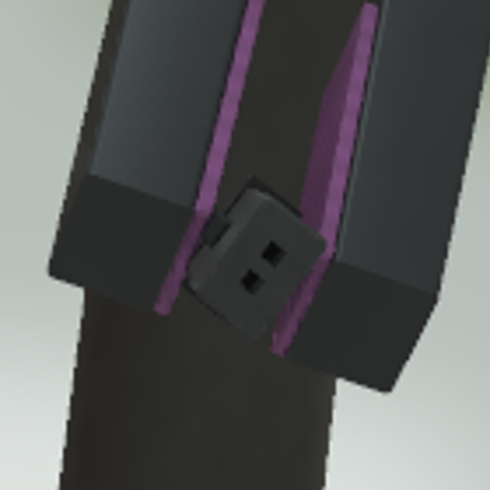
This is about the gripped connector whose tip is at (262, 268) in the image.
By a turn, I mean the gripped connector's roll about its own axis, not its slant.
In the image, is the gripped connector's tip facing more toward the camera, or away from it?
toward
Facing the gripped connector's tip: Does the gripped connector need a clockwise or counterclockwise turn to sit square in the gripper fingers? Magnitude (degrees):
counterclockwise, 18.8 deg
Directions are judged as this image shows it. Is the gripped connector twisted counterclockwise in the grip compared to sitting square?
no
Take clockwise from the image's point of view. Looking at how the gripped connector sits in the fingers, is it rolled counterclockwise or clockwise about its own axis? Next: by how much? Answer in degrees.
clockwise, 18.8 deg
